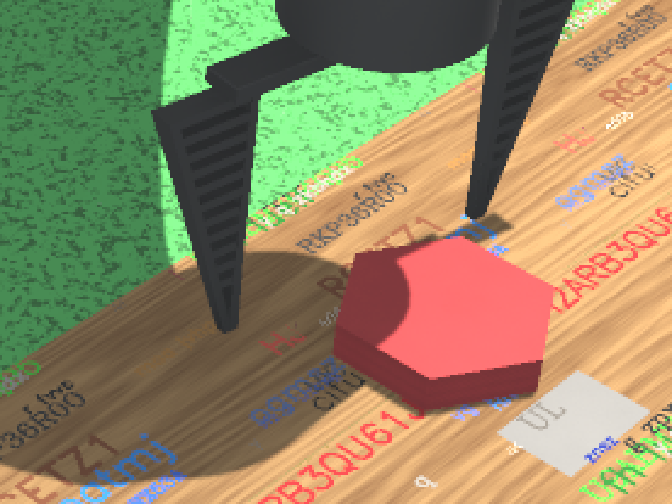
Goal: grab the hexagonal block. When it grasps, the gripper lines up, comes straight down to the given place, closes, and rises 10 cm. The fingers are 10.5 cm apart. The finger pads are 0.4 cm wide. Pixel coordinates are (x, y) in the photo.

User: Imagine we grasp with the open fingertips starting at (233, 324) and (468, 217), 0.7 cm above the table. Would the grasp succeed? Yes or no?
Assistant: No
